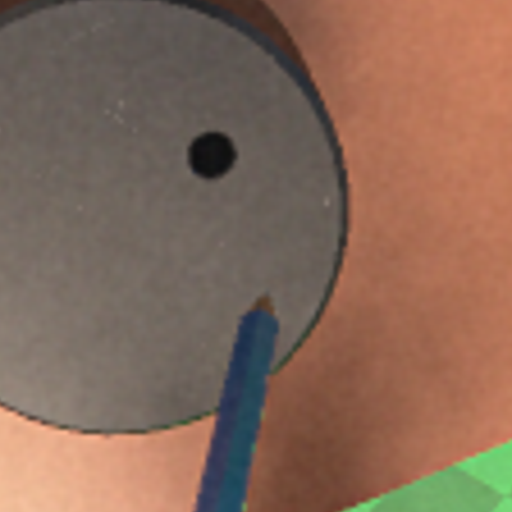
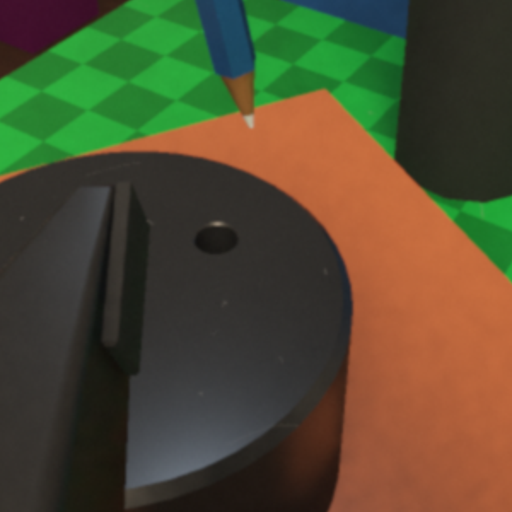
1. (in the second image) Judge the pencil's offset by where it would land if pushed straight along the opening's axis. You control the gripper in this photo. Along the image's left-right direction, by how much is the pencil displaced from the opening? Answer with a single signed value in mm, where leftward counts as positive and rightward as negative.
-7 mm

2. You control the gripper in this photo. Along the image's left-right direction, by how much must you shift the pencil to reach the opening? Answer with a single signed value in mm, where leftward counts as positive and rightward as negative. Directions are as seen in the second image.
+7 mm

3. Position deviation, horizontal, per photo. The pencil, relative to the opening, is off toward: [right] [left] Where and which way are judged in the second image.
Right

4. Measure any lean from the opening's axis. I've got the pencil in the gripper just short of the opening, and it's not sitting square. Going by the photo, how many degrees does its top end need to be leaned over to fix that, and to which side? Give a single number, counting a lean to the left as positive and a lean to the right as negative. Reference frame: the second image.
-10.6°

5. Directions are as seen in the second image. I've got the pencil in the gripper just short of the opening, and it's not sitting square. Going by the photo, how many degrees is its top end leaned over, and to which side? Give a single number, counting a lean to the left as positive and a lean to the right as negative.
10.6°

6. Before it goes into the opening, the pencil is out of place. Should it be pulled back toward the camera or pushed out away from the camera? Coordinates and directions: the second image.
Pushed out

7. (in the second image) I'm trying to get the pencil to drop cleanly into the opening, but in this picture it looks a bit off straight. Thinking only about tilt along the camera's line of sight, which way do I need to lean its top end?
Away from the camera
